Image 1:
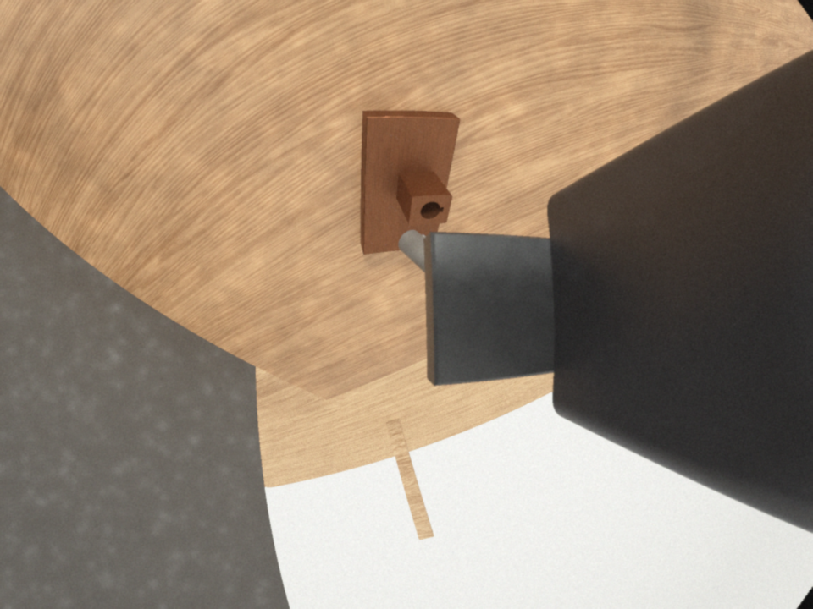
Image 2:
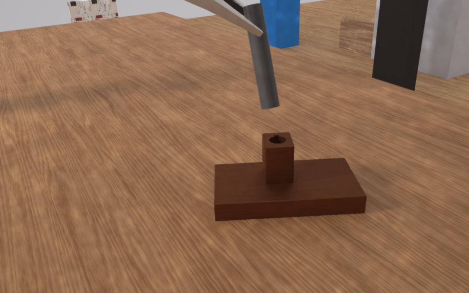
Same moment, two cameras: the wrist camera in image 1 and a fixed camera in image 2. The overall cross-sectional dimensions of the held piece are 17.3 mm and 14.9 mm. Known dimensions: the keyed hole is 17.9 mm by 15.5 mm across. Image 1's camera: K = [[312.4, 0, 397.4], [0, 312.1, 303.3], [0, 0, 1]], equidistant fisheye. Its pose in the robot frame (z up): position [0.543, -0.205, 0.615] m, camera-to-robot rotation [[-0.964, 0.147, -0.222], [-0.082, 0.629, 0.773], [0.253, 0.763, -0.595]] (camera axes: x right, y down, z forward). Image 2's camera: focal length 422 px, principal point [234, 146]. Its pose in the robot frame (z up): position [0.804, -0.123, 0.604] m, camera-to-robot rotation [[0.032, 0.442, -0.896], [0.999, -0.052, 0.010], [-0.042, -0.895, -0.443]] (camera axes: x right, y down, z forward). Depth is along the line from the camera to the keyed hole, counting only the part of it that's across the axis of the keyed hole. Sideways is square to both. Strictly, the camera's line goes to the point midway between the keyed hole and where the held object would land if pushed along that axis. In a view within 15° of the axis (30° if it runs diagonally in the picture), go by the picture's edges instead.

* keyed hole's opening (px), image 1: [430, 210]
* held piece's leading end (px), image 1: [409, 241]
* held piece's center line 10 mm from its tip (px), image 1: [418, 249]
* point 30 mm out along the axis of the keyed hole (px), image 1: [445, 235]
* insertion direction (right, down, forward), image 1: [-0.25, -0.76, 0.59]
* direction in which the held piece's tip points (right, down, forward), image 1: [-0.51, -0.60, 0.61]
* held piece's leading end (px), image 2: [270, 107]
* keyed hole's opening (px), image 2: [277, 139]
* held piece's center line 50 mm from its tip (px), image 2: [259, 43]
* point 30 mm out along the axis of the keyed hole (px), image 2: [277, 108]
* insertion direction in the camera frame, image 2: [0.04, 0.90, 0.44]
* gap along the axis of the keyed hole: 43.3 mm
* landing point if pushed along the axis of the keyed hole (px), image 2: [270, 155]
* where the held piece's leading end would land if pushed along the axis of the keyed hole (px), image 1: [391, 202]
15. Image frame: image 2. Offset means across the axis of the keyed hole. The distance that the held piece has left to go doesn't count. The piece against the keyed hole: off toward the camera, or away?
toward the camera
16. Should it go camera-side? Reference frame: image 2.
No.
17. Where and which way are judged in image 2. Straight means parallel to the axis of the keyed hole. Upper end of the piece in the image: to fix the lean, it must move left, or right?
right
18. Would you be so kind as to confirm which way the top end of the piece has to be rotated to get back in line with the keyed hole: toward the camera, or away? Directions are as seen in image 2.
Toward
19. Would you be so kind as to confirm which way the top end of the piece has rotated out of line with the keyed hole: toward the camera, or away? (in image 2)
Away
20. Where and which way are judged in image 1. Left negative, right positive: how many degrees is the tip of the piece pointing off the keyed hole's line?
-18°
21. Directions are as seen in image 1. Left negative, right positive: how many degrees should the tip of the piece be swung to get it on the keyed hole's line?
18°
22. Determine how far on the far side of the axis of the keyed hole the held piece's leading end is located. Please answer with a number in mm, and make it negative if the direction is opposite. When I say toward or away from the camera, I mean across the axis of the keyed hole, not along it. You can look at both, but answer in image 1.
-22.8
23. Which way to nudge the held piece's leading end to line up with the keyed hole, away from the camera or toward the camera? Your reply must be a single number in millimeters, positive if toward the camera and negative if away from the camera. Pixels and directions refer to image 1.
-22.8
